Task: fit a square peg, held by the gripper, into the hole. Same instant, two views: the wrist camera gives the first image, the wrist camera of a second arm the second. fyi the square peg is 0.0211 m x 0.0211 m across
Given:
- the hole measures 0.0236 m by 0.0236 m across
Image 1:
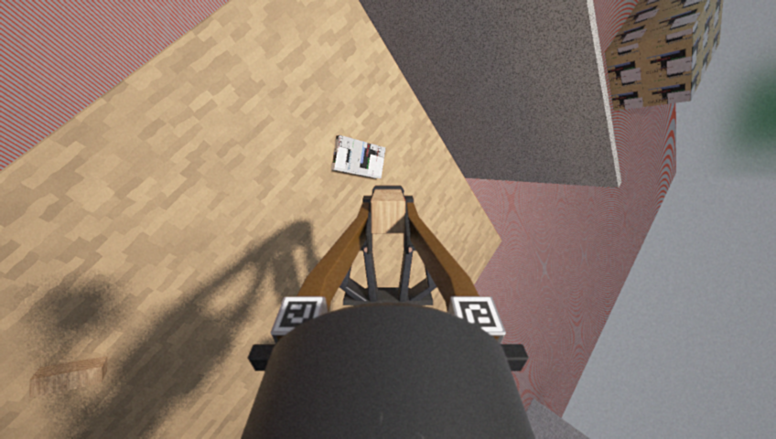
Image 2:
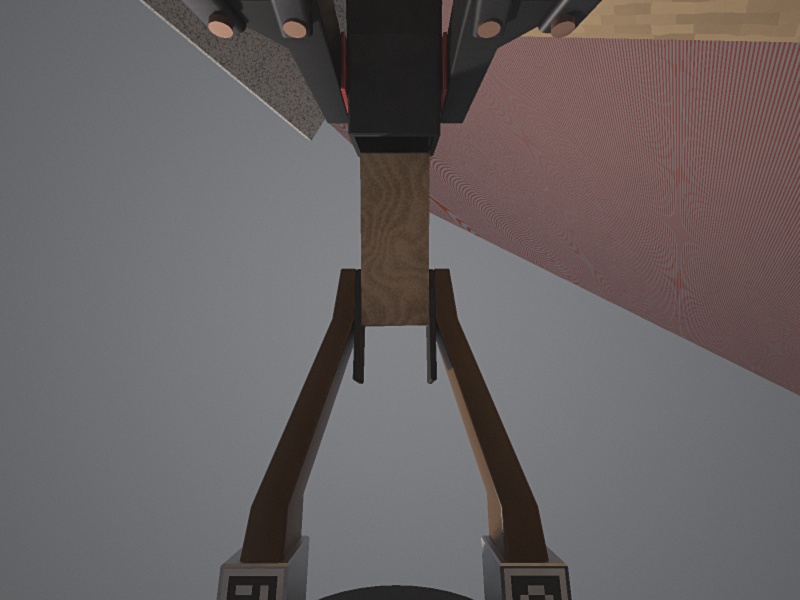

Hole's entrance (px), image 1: (388, 204)
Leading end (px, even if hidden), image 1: (387, 202)
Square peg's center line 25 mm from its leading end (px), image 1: (387, 208)
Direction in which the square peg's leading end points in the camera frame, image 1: [0.00, -0.25, 0.97]
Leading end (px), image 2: (395, 162)
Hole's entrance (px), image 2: (394, 147)
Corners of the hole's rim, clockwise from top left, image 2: (354, 136), (434, 136), (428, 156), (362, 156)
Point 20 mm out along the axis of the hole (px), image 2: (395, 210)
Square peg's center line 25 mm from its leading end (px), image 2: (395, 238)
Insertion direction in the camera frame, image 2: [0.00, -0.99, -0.13]
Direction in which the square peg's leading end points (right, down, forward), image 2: [0.00, -1.00, -0.08]
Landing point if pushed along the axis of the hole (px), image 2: (395, 149)
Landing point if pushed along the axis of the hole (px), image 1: (387, 201)

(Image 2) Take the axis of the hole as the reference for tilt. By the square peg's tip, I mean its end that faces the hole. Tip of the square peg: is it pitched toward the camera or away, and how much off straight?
Away, 3°

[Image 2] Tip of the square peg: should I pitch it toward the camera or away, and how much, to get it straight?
Toward, 3°

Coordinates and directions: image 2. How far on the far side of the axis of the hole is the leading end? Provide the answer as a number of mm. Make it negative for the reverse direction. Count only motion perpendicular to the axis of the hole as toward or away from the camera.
2

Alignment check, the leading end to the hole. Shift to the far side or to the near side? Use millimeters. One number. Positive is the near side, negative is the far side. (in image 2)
2
